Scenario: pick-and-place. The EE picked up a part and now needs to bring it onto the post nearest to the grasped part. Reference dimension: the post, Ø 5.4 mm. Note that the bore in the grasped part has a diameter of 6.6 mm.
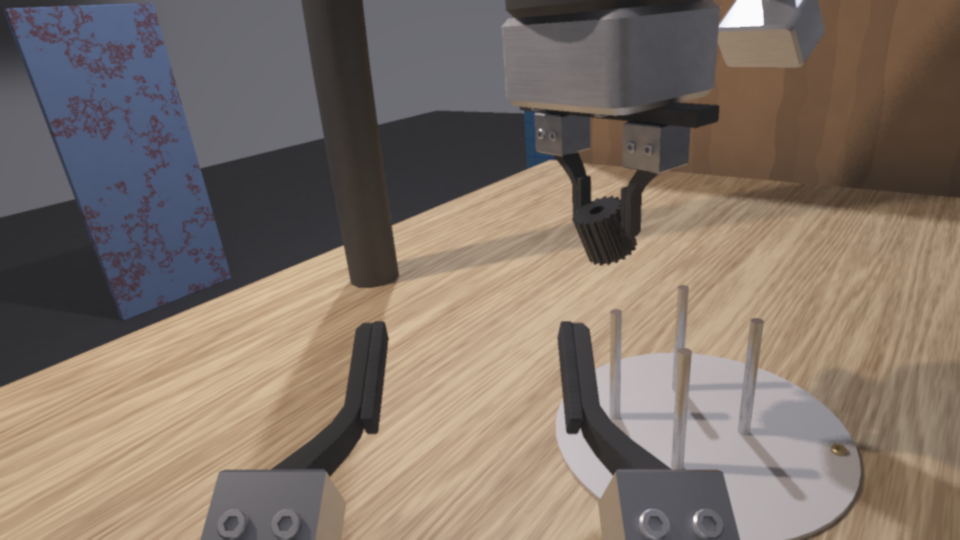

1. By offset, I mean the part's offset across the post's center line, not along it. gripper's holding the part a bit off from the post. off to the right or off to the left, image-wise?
to the left
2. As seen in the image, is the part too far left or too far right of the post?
Too far left
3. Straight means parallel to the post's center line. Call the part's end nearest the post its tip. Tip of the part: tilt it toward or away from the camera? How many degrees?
Toward, 10°
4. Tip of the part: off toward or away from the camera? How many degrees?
Away, 10°
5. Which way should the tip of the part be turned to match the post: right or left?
Left
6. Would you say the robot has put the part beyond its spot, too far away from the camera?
No
